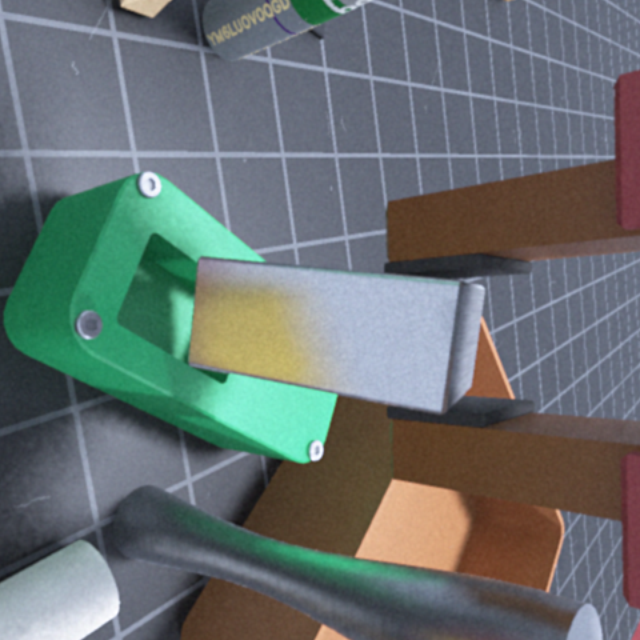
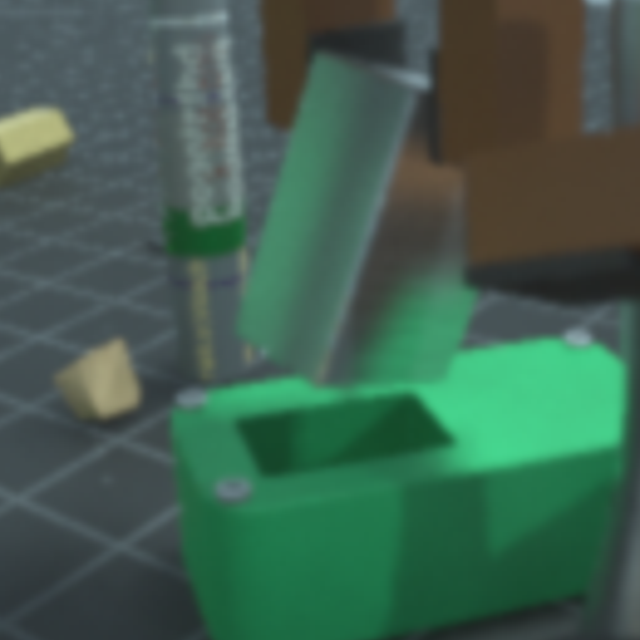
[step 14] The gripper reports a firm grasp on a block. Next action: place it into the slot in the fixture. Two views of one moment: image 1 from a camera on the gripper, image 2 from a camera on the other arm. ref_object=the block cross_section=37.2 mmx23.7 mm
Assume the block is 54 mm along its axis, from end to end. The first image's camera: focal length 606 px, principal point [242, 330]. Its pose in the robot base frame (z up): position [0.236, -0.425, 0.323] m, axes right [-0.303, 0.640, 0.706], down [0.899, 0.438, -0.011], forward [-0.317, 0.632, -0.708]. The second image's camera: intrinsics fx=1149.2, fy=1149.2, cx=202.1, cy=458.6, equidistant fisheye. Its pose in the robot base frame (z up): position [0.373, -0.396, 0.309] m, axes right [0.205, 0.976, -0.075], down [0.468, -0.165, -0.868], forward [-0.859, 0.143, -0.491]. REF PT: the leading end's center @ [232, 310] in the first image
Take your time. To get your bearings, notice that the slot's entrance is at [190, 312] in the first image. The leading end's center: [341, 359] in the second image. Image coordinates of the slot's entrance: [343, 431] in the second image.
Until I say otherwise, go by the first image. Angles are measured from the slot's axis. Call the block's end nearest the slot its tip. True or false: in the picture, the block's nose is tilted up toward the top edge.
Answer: True

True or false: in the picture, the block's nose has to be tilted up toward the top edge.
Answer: False

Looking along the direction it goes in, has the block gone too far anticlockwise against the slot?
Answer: Yes

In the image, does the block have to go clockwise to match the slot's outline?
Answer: Yes.

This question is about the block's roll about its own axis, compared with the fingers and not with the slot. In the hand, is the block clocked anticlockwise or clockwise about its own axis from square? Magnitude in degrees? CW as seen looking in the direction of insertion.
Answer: 1 deg anticlockwise

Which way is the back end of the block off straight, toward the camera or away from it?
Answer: Away from the camera, by 18°.

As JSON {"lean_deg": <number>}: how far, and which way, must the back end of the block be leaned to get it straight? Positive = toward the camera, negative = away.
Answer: {"lean_deg": 18}

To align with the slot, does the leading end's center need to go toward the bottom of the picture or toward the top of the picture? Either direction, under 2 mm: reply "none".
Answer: none
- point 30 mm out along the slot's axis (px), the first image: [278, 307]
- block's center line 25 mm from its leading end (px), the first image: [331, 324]
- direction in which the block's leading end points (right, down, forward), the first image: [-0.88, -0.14, 0.45]
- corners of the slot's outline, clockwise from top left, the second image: [230, 418], [413, 388], [461, 445], [262, 479]
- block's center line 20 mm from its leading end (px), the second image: [375, 260]
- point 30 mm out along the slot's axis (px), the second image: [339, 285]
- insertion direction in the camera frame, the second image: [0.07, 0.87, 0.49]
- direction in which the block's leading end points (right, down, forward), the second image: [-0.27, 0.87, 0.41]
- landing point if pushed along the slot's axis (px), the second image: [343, 431]
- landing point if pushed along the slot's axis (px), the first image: [190, 312]
